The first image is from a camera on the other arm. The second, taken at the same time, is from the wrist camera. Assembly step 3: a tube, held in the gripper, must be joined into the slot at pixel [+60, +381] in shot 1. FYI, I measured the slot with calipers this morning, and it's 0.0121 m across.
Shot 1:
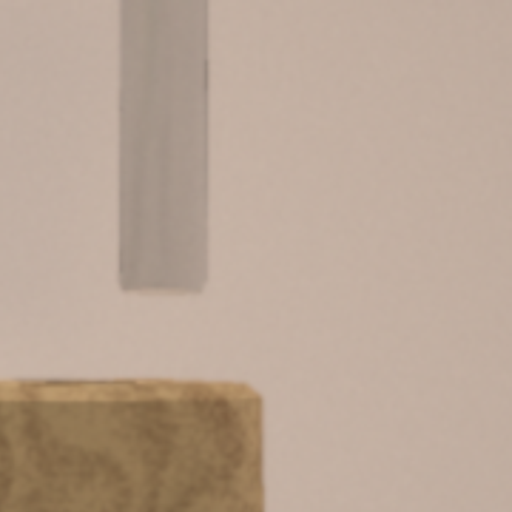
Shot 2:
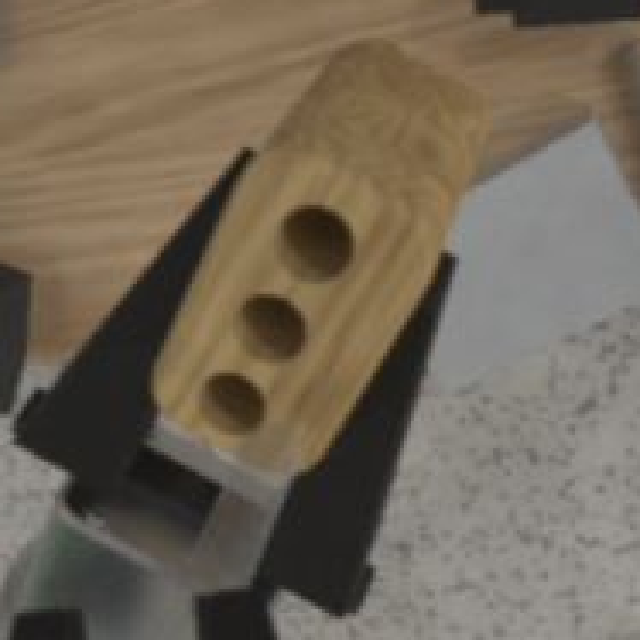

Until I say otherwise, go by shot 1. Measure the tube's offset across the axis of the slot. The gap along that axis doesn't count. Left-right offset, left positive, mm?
-10.9 mm

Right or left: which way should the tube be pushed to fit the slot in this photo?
It should be pushed to the left.

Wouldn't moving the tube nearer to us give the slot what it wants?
No

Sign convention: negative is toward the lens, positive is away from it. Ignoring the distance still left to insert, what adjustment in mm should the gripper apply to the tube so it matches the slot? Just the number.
10.6
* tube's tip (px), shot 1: (162, 292)
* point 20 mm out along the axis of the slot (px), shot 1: (58, 206)
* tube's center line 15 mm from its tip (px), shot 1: (163, 146)
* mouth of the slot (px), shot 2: (269, 329)
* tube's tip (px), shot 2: (276, 442)
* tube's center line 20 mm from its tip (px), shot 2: (245, 511)
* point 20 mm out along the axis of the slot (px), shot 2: (234, 391)
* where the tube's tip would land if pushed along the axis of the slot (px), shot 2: (290, 413)
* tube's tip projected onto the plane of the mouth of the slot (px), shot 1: (163, 382)
